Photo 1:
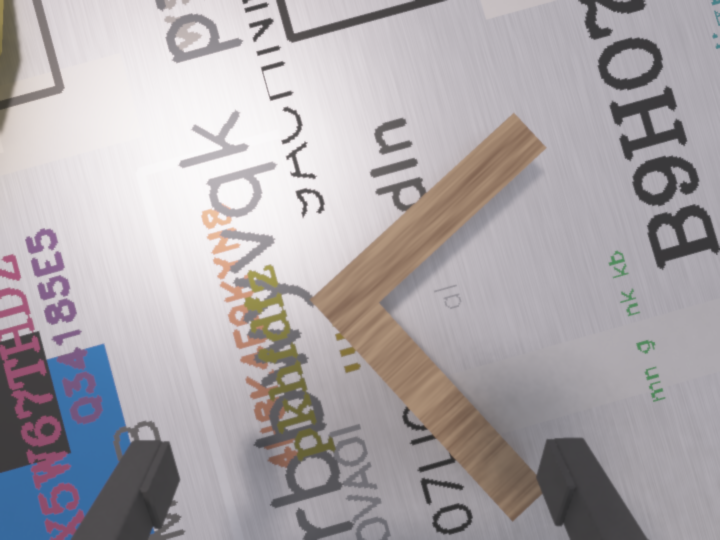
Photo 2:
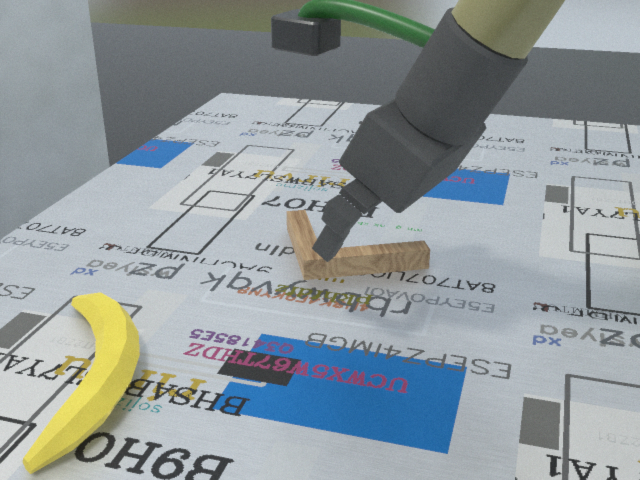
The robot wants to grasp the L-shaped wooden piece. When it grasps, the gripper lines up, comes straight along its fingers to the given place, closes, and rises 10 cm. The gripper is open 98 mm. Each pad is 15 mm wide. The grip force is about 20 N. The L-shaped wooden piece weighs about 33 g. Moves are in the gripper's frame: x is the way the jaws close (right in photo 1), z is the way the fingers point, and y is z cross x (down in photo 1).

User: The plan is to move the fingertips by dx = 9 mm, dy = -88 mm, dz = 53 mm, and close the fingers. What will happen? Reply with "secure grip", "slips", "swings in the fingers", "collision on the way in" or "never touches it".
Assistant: never touches it

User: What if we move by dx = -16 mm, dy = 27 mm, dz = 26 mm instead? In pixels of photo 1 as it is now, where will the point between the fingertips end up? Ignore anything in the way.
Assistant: (312, 449)

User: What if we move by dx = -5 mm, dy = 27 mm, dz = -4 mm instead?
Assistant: (341, 534)
